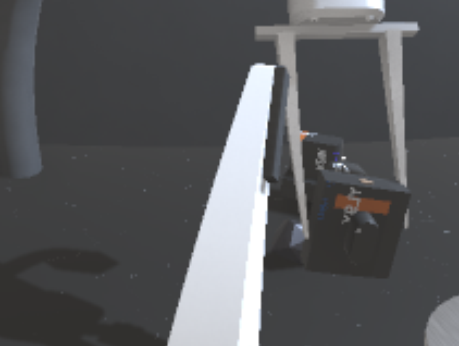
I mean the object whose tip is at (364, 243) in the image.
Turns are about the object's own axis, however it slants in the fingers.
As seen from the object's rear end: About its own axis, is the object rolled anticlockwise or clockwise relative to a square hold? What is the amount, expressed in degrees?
anticlockwise, 14 degrees
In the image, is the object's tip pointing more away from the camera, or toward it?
toward
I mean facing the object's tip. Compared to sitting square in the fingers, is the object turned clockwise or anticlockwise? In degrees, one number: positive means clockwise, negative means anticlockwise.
14
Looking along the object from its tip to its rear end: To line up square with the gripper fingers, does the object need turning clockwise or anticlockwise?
anticlockwise
